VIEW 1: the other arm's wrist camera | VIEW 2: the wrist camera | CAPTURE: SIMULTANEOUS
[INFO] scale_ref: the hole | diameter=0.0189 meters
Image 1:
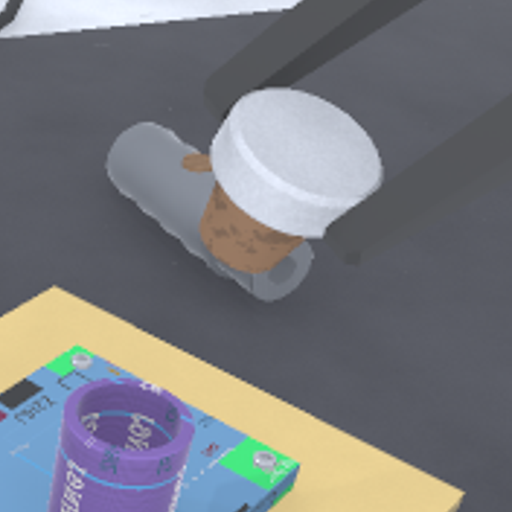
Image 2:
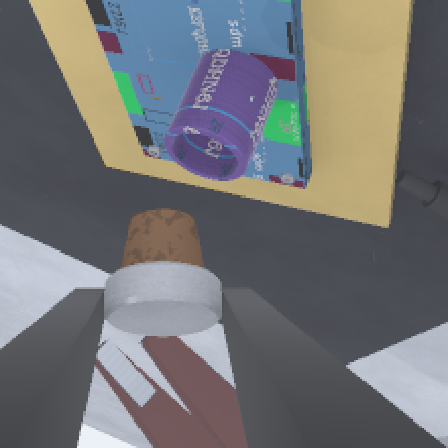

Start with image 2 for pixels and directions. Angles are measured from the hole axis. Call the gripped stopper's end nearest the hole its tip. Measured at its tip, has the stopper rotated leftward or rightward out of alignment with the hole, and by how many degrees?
Leftward, 21°

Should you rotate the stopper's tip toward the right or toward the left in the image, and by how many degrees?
Toward the right, 21°

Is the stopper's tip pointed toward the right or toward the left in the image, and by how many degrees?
Toward the left, 21°

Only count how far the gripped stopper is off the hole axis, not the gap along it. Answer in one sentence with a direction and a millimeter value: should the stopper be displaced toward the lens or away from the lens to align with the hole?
It should be displaced 18.5 mm away from the lens.

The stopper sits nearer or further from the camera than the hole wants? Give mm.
Nearer, 18.5 mm.

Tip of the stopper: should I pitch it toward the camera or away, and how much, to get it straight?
Toward, 4°
